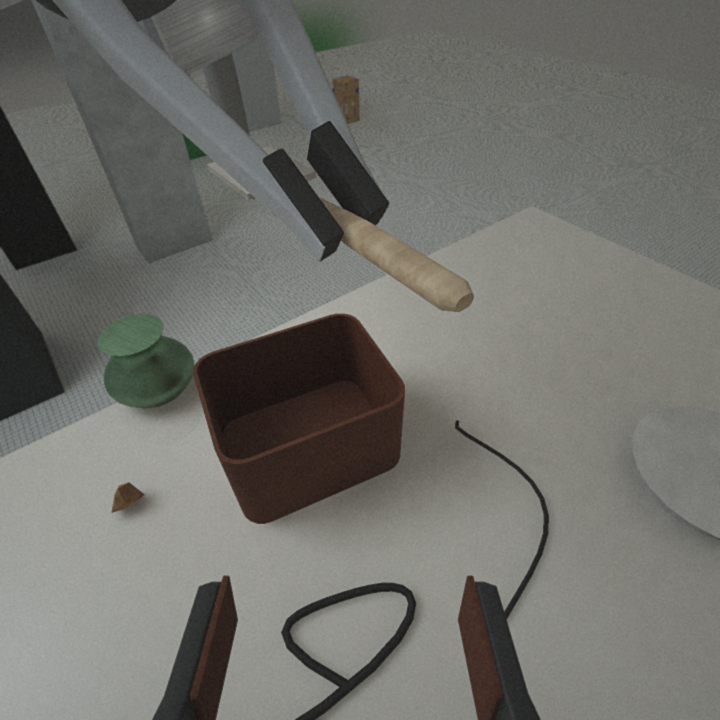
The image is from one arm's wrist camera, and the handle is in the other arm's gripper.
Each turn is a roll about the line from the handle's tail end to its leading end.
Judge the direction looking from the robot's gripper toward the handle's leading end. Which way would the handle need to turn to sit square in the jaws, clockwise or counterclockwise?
Clockwise
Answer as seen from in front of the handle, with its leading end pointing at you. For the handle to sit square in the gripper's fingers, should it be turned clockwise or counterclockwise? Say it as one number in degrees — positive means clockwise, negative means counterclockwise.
-12
